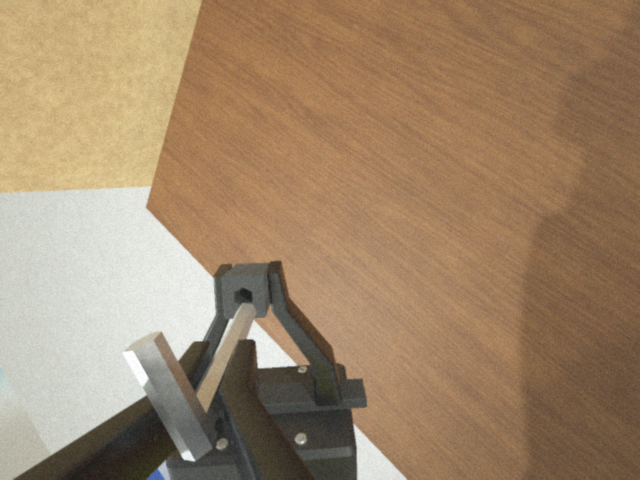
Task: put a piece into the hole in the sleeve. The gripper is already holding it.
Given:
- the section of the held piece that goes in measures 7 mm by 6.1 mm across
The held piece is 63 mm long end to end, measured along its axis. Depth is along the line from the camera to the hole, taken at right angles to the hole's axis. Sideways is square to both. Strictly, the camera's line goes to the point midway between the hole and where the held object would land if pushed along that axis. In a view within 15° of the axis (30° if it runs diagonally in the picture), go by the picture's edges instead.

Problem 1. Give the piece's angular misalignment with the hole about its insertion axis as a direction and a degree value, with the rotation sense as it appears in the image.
anticlockwise 20 deg
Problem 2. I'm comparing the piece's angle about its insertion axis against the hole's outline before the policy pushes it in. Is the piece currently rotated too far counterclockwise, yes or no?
Yes.
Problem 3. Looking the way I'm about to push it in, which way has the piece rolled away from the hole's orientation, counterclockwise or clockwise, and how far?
Counterclockwise, 20°.
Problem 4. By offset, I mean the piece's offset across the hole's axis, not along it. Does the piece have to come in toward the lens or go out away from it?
in
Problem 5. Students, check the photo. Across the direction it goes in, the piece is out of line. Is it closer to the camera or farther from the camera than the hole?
Farther
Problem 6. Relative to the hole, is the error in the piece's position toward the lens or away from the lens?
Away from the lens
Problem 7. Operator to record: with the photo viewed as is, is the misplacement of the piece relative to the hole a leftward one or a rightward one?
Rightward
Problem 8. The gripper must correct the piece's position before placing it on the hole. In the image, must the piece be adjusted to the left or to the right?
To the left
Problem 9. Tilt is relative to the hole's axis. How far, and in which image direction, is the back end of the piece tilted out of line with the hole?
2° to the right
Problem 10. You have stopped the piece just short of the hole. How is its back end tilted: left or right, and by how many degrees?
Right, 2°
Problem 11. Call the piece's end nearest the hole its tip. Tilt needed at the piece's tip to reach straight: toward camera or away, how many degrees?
Away, 2°
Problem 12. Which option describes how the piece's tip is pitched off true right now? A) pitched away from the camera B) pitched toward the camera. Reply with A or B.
B
